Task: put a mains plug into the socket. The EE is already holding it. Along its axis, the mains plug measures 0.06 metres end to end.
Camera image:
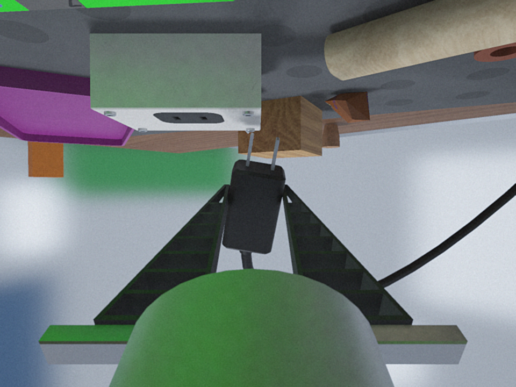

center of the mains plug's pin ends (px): (265,136)
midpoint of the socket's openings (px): (190,118)
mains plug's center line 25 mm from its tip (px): (257,183)
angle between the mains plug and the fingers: 84.9°
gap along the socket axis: 7.1 mm
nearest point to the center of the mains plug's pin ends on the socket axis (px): (190,133)
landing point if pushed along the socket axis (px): (265,121)

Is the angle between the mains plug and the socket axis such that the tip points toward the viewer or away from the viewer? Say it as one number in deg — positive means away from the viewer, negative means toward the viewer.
-20.1

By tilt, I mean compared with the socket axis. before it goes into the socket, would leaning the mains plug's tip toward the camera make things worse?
yes

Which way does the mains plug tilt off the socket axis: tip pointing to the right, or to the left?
right

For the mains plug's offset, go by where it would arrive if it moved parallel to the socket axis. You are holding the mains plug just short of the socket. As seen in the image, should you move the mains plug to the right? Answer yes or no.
No
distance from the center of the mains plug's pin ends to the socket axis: 35.8 mm
